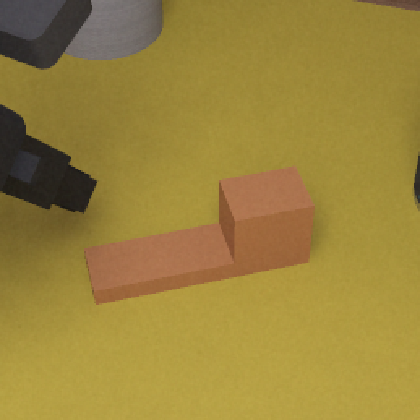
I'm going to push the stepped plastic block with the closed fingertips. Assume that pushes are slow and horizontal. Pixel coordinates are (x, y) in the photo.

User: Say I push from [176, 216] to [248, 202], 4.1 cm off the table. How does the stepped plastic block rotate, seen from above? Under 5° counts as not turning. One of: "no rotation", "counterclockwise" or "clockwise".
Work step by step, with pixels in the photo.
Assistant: In the photo, it goes mostly right.
The center of mass is at [230, 234]. Projected to the push's height, it's at [231, 205].
The push's line passes through the center of mass.
Pushing right, through the center of mass, slides it with almost no turn.
Answer: no rotation
